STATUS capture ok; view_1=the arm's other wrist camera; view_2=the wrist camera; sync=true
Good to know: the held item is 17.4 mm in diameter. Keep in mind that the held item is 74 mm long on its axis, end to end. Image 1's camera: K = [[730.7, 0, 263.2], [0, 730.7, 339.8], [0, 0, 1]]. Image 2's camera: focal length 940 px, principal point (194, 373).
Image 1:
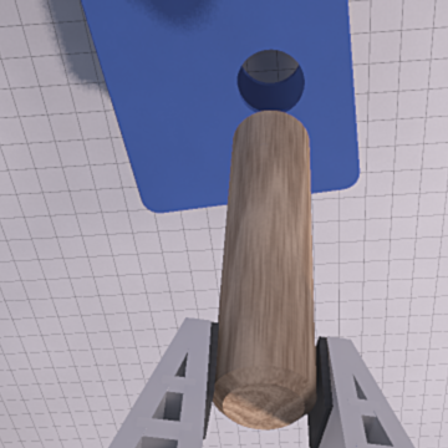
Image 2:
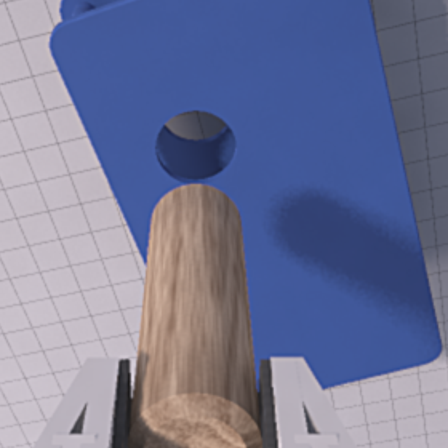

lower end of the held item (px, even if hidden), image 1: (271, 139)
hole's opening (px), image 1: (270, 83)
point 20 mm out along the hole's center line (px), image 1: (271, 118)
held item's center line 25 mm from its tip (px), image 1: (269, 211)
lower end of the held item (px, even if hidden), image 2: (196, 222)
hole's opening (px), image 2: (196, 148)
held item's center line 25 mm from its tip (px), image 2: (195, 282)
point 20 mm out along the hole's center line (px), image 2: (196, 195)
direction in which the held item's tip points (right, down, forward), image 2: [0.00, -0.54, 0.84]
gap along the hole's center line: 30 mm
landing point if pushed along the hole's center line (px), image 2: (196, 148)
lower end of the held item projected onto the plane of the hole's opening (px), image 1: (270, 84)

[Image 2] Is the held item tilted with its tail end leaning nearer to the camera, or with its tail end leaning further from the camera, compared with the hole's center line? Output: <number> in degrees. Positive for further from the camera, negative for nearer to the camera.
-8

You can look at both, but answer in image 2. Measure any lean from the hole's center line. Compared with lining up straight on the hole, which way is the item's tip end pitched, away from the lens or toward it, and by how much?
Away from the lens, 8°

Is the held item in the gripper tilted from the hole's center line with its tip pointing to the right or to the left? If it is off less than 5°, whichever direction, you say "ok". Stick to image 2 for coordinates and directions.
ok
